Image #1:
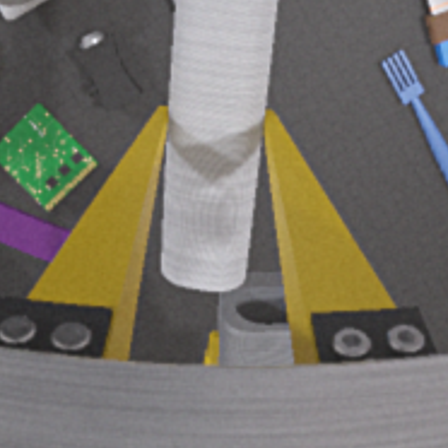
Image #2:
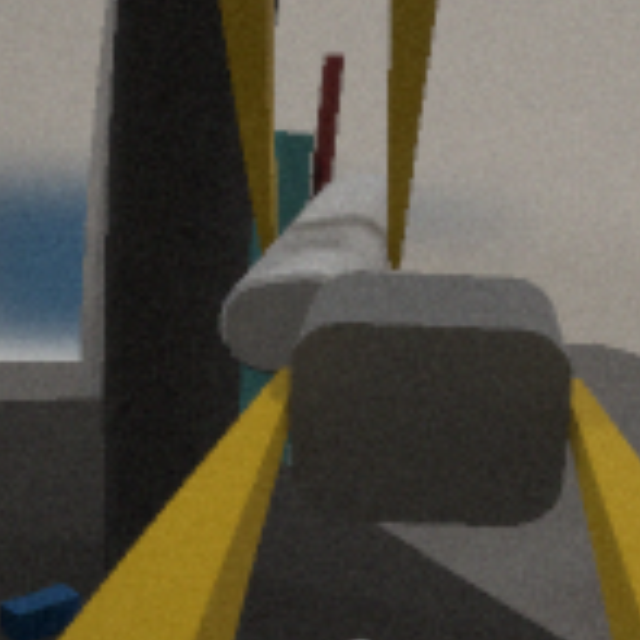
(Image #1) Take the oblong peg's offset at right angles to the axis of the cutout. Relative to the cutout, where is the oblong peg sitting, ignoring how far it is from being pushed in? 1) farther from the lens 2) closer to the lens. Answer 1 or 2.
2
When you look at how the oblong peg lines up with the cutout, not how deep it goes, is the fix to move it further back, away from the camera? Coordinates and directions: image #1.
Yes
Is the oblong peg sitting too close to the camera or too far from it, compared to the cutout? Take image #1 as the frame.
Too close
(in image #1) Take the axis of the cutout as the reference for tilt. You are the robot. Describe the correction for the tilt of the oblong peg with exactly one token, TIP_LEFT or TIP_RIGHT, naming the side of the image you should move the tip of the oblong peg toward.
TIP_RIGHT
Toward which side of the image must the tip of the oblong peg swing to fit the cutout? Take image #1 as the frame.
Right
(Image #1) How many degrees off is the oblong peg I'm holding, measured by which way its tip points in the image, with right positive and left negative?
-2°
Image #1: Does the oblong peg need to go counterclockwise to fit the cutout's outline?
Yes
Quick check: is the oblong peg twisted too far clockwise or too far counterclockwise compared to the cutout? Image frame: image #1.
clockwise
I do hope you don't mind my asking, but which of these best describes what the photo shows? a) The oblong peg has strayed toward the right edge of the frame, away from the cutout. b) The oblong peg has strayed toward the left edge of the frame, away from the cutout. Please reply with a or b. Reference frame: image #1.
b
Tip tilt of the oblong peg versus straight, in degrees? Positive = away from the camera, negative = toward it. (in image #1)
-2°
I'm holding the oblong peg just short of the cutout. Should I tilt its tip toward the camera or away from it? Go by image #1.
Away from the camera.
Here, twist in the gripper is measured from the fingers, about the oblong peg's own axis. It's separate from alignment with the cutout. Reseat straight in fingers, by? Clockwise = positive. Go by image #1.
-9°
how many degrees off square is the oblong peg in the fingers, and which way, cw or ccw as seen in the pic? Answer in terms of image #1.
9° cw
